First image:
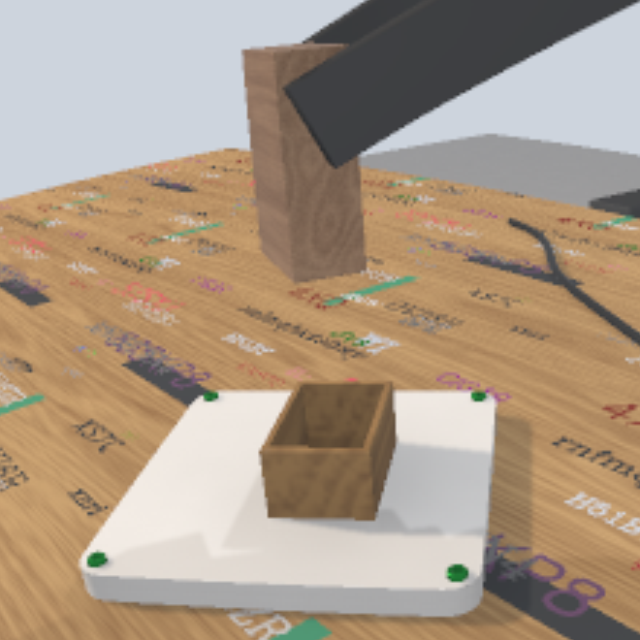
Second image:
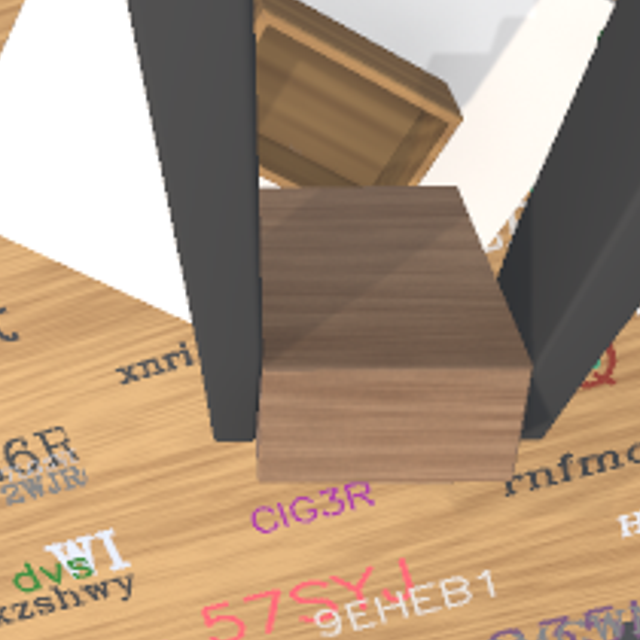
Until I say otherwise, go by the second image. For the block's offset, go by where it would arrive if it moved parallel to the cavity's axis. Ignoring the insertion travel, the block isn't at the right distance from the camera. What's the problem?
It's too far from the camera.
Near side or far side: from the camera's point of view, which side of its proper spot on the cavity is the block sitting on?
Far side
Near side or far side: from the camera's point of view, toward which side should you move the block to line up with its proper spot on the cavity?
Near side
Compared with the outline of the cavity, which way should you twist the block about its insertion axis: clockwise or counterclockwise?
Twist it clockwise.
